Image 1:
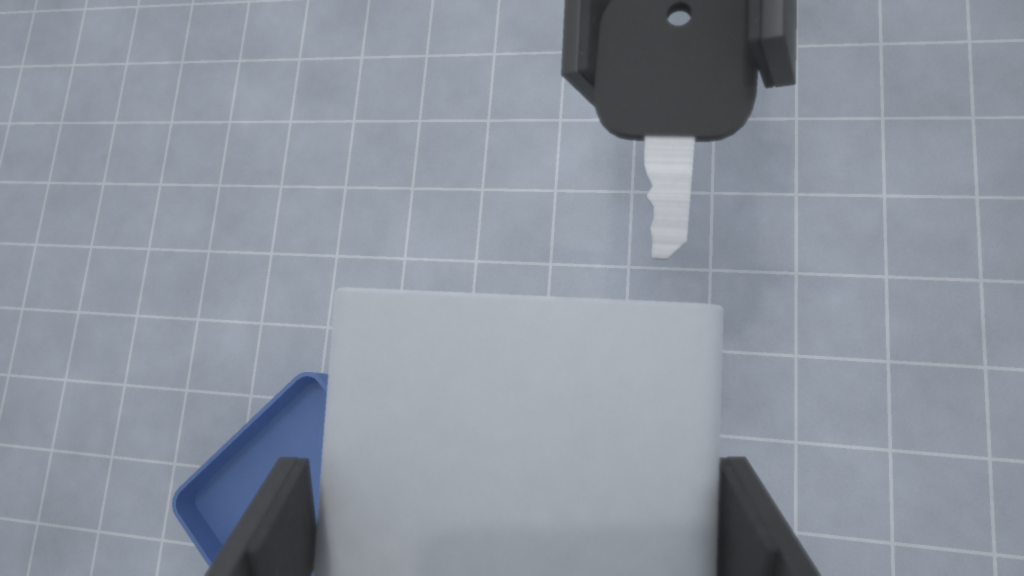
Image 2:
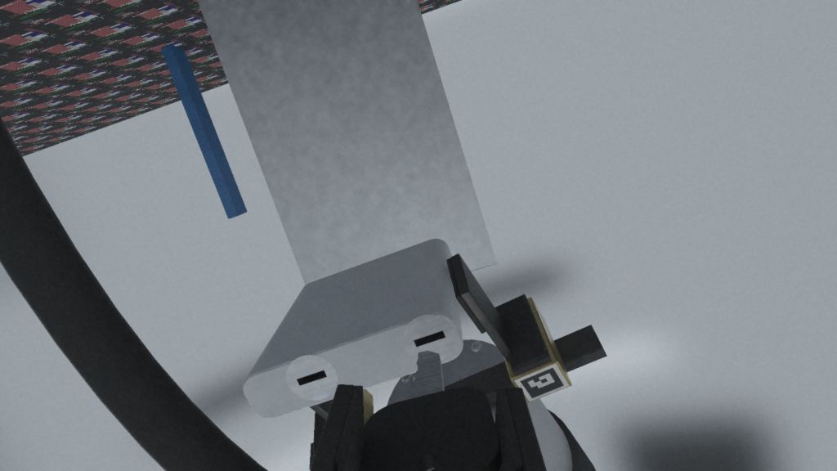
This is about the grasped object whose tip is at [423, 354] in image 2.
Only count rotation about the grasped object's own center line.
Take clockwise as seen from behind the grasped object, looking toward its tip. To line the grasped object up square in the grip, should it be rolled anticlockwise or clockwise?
Clockwise
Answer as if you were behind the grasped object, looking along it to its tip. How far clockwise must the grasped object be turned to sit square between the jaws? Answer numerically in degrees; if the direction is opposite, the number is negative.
15
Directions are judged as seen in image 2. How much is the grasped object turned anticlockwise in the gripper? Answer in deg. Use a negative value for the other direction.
15
